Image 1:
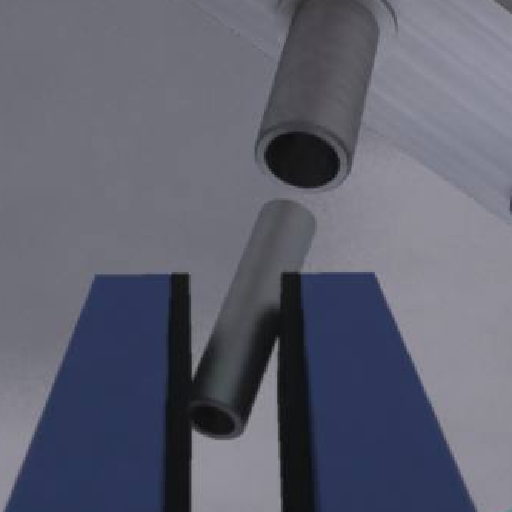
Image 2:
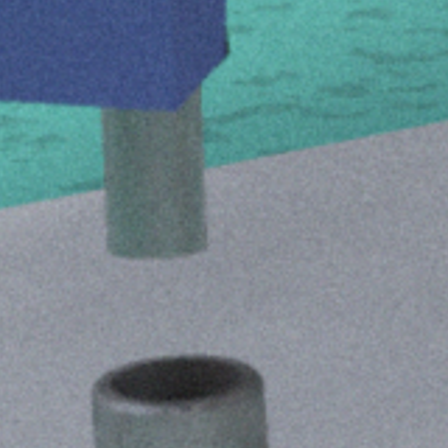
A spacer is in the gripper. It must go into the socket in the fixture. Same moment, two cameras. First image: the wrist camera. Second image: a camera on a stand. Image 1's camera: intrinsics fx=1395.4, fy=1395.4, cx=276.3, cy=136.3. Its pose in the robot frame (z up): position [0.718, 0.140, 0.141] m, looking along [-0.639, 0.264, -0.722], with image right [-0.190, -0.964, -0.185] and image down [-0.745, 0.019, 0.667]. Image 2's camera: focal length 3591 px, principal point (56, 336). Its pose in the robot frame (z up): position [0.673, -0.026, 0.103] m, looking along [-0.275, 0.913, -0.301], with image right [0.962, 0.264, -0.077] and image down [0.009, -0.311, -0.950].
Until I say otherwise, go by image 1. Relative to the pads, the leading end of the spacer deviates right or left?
Right
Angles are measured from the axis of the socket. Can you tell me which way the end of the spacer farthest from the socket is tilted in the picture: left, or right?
Left
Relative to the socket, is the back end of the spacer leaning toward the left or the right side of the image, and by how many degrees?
Toward the left side, 5 degrees
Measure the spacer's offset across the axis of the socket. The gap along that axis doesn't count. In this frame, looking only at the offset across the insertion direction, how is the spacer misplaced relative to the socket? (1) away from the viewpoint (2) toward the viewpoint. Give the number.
1
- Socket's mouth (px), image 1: (302, 160)
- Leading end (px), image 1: (288, 220)
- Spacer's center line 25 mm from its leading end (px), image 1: (215, 411)
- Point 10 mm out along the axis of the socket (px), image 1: (285, 226)
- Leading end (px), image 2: (157, 248)
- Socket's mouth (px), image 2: (176, 379)
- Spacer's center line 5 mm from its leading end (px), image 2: (153, 168)
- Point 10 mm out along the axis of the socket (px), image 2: (165, 224)
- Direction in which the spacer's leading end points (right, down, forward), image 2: [0.05, 0.97, 0.22]
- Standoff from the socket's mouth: 8.4 mm
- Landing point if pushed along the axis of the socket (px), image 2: (166, 379)
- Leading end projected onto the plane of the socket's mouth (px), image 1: (302, 165)
